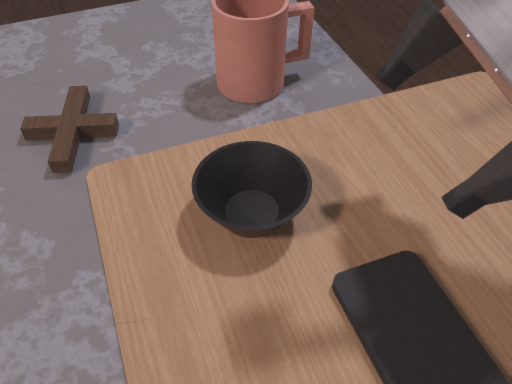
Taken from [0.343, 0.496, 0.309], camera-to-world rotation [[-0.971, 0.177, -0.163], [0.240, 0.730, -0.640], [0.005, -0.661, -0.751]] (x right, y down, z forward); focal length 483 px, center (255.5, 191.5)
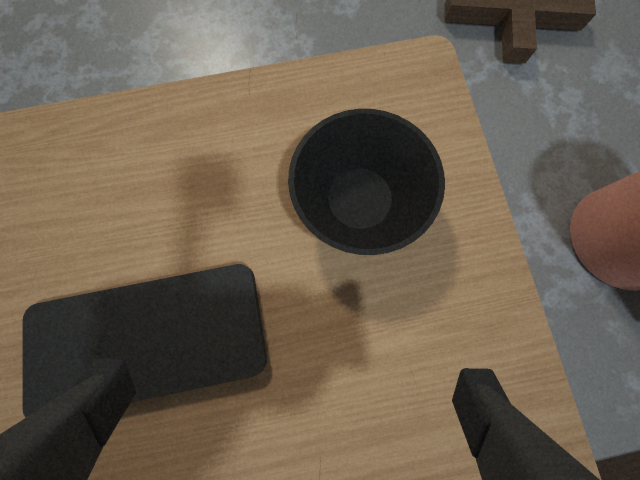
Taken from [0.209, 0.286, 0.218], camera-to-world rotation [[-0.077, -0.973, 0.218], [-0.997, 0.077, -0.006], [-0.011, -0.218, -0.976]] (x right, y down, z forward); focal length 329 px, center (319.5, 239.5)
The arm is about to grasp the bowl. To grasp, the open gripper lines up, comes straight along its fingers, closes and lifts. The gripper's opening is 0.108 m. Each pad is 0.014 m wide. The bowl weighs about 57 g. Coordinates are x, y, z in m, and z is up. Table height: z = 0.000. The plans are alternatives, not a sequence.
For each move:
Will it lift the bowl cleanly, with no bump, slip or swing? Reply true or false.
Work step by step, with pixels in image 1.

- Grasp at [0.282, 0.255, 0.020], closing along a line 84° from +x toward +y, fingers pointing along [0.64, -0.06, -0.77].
Open fingertips: [246, 149] and [266, 253]
Their height above the table: 0.020 m
Way in: clear.
The fingers overlap it by 0.029 m from their tips.
Width at the pads: 0.088 m
Once gripped, the pads press on it about 15° from head-on.
Weight: about 57 g
Center of mass: [251, 199]
The pads can hold that.
Answer: true

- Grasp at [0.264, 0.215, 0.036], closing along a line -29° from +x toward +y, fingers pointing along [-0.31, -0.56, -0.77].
Open fingertips: [203, 133] and [330, 157]
Their height above the table: 0.036 m
Way in: clear.
The fingers overlap it by 0.009 m from their tips.
They meet a corner or a slope.
That's too steep for friction to hold.
Answer: false

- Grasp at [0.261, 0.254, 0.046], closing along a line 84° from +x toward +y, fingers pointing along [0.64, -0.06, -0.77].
Open fingertips: [269, 122] and [295, 224]
Their height above the table: 0.046 m
Way in: clear.
Between the pads: nothing. They close 0.005 m short of it.
Answer: false

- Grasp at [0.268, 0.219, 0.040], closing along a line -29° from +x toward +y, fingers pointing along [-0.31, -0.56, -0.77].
Open fingertips: [198, 133] and [327, 157]
Their height above the table: 0.040 m
Way in: clear.
The fingers overlap it by 0.004 m from their tips.
They meet a corner or a slope.
That's too steep for friction to hold.
Answer: false

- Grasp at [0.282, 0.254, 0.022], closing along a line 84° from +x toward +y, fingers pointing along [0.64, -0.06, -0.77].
Open fingertips: [245, 147] and [265, 250]
Their height above the table: 0.022 m
Way in: clear.
The fingers overlap it by 0.026 m from their tips.
Width at the pads: 0.089 m
Once gripped, the pads press on it about 15° from head-on.
Weight: about 57 g
Center of mass: [251, 199]
The pads can hold that.
Answer: true
